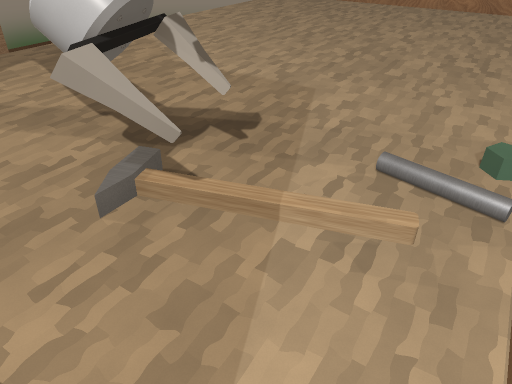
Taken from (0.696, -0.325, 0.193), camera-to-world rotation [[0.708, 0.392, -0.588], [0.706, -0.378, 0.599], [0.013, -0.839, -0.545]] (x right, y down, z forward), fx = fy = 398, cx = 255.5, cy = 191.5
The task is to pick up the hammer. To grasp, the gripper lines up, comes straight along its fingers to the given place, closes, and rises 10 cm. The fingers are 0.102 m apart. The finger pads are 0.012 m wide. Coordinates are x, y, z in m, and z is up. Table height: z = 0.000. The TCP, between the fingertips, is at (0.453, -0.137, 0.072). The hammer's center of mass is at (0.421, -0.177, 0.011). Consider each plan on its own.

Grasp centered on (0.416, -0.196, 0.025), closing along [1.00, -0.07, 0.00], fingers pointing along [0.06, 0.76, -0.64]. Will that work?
No.

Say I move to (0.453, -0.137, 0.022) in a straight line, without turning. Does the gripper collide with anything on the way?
No.

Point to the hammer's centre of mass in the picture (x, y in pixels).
(150, 179)

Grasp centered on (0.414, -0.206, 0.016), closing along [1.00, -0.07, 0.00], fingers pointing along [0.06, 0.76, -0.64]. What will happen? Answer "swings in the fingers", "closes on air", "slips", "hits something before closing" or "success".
success

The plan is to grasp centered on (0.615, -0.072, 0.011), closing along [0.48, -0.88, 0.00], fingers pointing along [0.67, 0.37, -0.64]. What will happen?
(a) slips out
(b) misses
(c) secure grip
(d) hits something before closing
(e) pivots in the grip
e

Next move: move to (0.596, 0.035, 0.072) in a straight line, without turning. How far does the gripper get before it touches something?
All the way

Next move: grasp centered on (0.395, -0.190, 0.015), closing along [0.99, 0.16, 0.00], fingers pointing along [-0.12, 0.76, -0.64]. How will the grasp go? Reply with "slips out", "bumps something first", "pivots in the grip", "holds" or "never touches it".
holds
